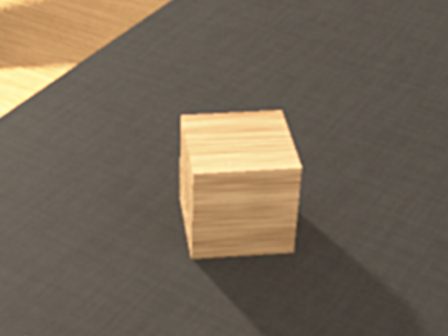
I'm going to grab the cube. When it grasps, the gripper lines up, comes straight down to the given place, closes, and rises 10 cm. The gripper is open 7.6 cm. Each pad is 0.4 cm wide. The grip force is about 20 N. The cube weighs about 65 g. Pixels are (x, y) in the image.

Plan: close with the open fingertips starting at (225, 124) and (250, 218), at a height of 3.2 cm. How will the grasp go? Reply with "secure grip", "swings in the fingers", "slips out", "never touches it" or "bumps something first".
secure grip
